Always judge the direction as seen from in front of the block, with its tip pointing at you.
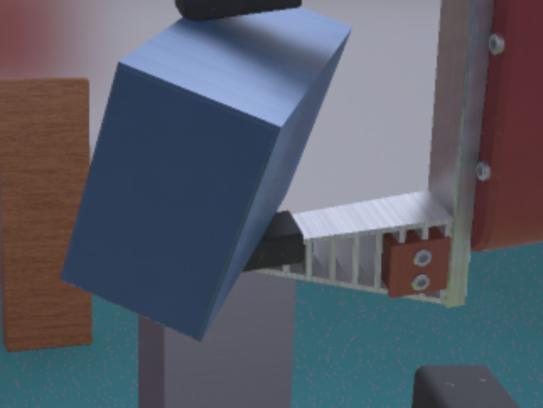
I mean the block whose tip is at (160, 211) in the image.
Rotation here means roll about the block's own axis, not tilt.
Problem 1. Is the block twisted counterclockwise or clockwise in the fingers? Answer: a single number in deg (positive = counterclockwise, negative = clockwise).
-19
